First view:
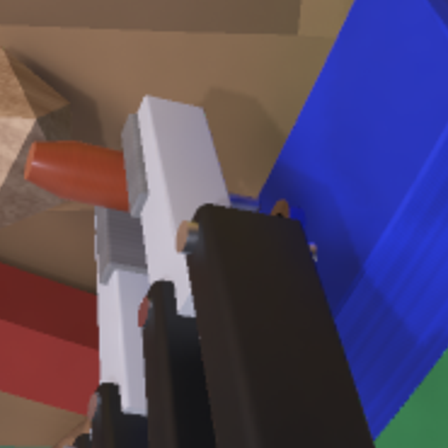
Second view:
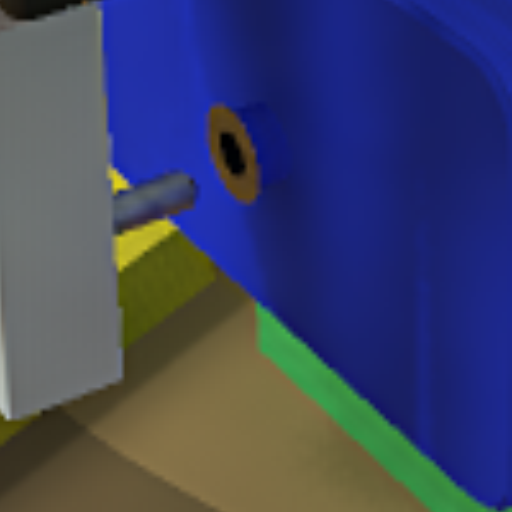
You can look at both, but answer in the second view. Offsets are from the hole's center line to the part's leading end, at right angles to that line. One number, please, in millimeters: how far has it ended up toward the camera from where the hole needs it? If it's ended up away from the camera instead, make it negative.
-2.3 mm
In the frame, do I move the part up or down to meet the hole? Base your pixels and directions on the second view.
up
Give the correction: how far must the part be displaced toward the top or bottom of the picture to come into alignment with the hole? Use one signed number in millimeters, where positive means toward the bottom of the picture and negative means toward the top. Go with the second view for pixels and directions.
-1.6 mm
